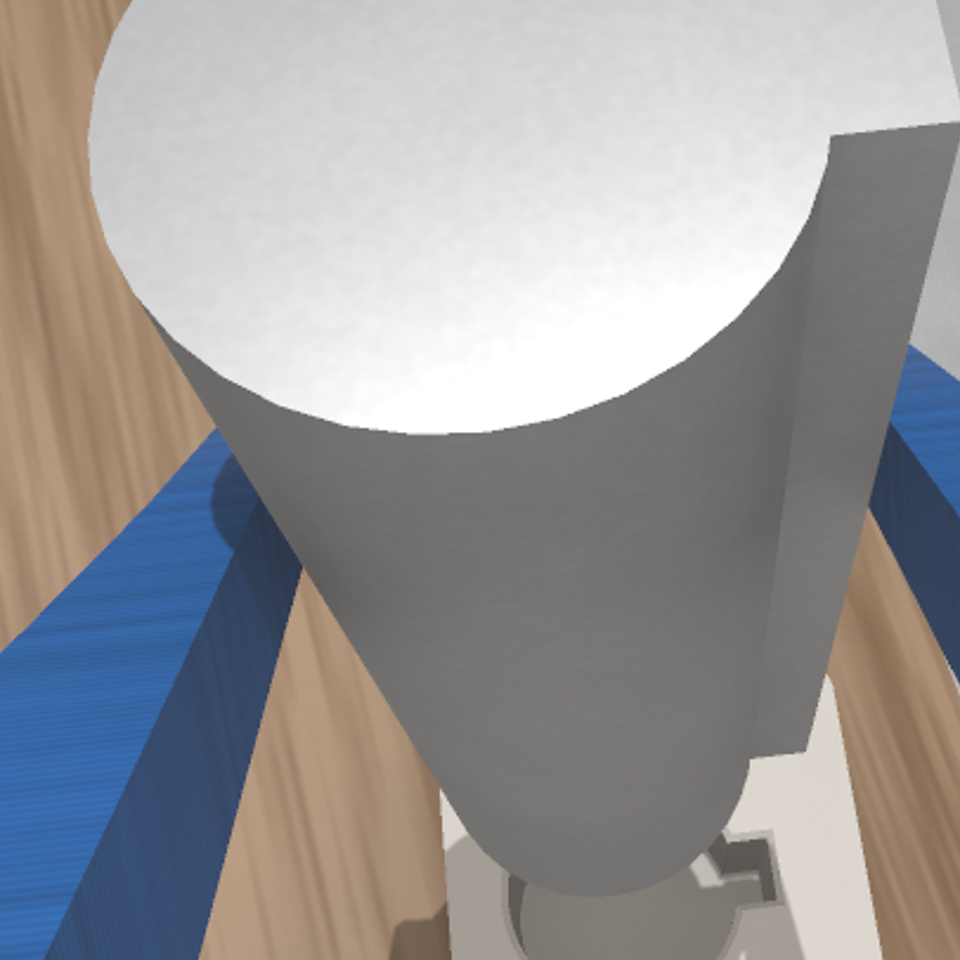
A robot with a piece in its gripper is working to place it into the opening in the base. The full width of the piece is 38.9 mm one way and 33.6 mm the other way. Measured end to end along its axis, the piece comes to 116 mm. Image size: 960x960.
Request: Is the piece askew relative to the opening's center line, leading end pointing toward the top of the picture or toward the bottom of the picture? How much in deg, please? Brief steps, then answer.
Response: Leading end at [595, 736]
50 mm back along its center line: [563, 582]
If it were straight, that would be at [574, 572]
The difference has a component of 9.3 px toward the bottom of the picture
At about 11.67 px/mm, that's 9.3 / 11.67 = 0.8 mm
Its back end leans asin(0.8 / 50) = 1° that way, so its leading end points toward the top of the picture
=> 1 degree up

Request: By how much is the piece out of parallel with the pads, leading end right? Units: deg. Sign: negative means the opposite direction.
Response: 1

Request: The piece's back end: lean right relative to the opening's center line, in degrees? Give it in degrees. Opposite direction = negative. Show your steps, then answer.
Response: Leading end at [595, 736]
50 mm back along its center line: [563, 582]
If it were straight, that would be at [574, 572]
The difference has a component of 10.9 px left
At about 12.37 px/mm, that's 10.9 / 12.37 = 0.9 mm
Its back end leans asin(0.9 / 50) = 1° that way, so its leading end points right
=> -1

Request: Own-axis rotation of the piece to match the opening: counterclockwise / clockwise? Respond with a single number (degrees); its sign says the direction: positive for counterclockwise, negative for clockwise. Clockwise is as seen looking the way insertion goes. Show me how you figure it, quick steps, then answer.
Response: Across its leading end, its midline runs from [416, 758] to [774, 715]
Matched to the opening, that would run from [416, 760] to [774, 713]
So it's rolled about 1° clockwise
=> 1

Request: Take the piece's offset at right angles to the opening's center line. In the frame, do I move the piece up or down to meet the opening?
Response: down

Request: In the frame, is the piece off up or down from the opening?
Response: up

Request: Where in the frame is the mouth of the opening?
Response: [622, 886]

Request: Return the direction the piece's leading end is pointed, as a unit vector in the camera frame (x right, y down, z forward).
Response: [0.03, 0.44, 0.90]

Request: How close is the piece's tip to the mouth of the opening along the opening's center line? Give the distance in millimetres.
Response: Hard to tell when looking along the axis: probably 71 to 97 mm. A look from the side would settle it.
